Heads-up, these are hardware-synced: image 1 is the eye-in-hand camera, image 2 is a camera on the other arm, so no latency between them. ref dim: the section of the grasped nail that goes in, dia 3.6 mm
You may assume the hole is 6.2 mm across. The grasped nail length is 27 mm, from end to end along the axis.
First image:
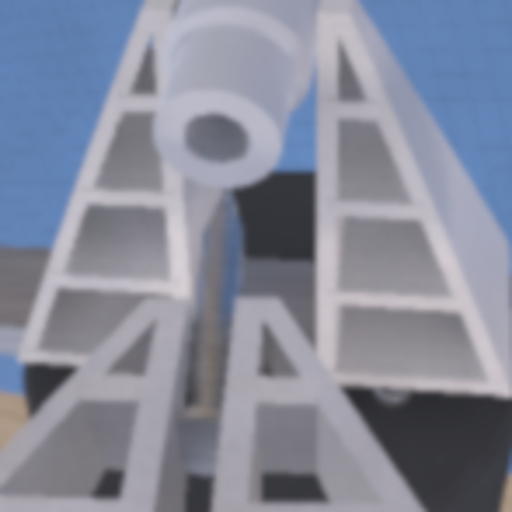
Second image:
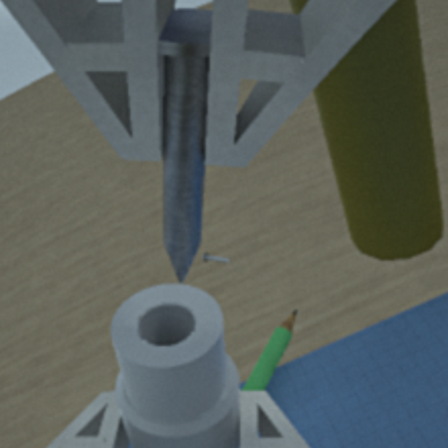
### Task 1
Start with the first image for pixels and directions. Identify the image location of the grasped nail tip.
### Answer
[227, 190]
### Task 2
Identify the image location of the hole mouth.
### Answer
[216, 140]
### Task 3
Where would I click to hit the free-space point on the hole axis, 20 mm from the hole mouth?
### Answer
[172, 306]
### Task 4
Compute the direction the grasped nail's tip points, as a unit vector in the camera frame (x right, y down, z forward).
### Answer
[0.01, -0.79, 0.62]
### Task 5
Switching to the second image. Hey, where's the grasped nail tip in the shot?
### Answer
[181, 281]
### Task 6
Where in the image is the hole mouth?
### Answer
[166, 323]
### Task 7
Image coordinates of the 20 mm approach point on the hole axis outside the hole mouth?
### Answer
[141, 166]
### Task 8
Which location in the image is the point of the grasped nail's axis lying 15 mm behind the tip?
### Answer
[184, 153]
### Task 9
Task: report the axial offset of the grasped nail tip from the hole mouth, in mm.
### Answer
6
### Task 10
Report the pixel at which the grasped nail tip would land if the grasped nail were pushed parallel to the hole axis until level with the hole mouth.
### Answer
[186, 324]
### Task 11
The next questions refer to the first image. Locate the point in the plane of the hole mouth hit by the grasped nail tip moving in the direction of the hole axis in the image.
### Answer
[239, 142]
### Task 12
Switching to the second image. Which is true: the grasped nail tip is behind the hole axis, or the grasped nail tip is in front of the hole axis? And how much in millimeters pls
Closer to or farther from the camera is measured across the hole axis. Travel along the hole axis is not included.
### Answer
1 mm in front
